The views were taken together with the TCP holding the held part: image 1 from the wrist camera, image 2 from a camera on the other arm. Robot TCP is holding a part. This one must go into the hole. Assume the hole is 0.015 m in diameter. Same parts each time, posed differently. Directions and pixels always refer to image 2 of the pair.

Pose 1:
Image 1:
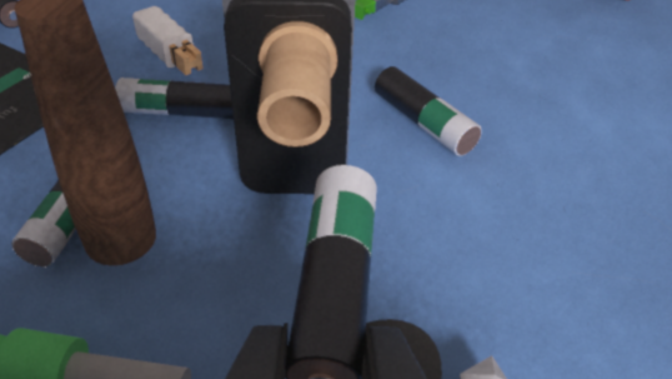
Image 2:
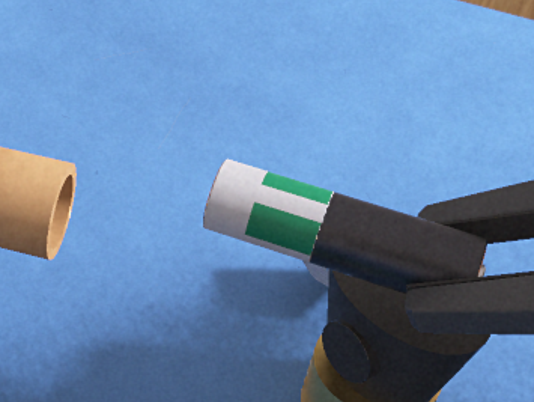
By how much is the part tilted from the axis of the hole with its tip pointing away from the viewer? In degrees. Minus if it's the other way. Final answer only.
4

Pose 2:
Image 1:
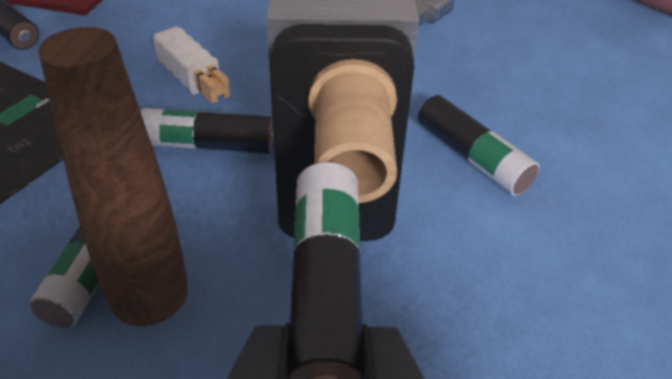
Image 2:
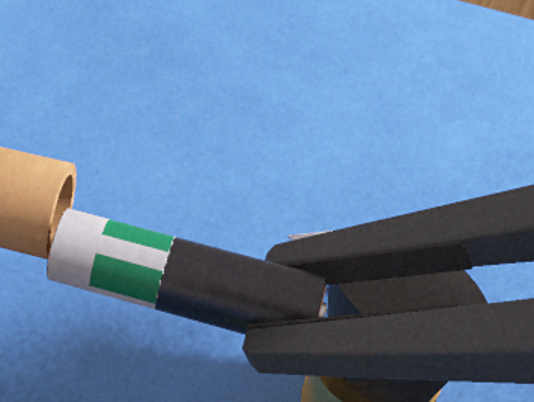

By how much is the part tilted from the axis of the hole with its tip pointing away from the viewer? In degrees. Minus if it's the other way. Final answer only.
-2

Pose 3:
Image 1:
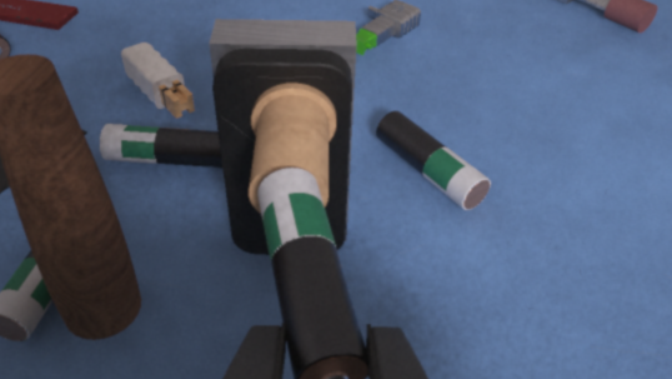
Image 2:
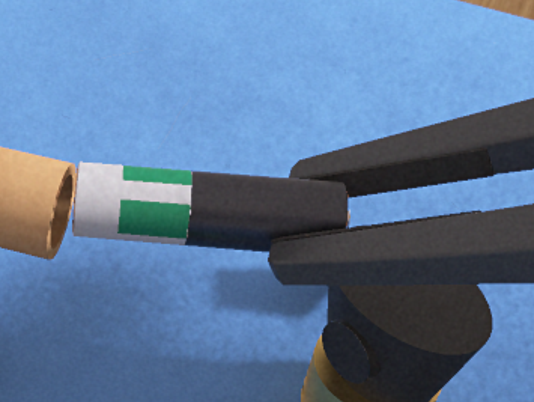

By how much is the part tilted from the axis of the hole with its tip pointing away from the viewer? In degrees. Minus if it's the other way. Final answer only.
-9

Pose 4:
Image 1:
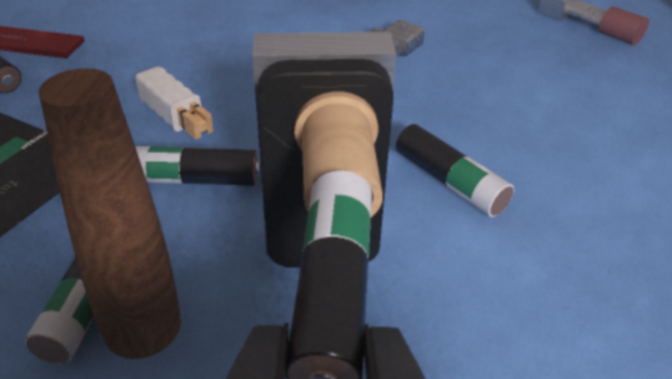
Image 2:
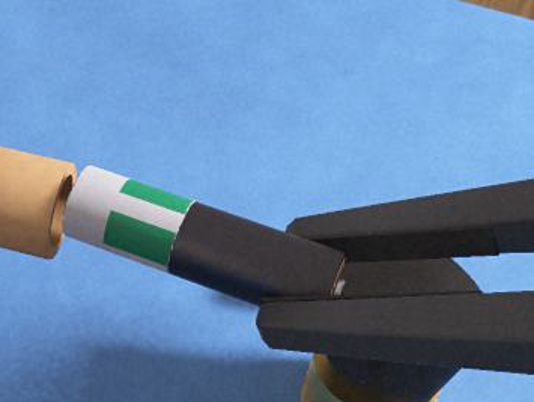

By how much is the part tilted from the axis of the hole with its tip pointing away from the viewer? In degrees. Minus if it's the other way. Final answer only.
5

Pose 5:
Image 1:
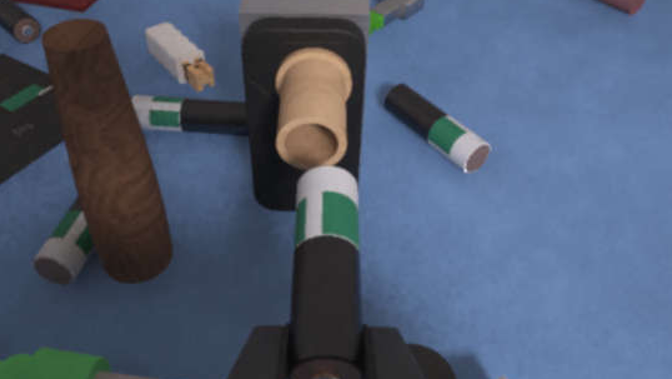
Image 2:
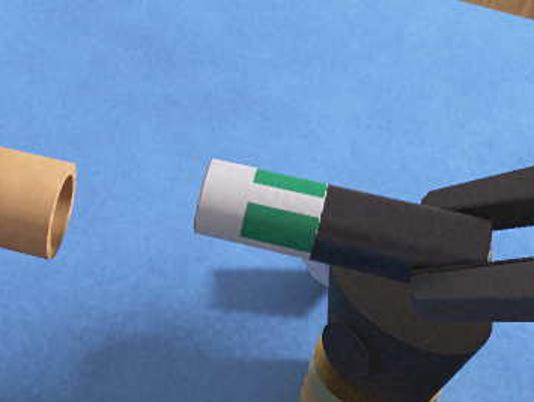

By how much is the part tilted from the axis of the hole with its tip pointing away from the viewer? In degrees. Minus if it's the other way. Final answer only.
0
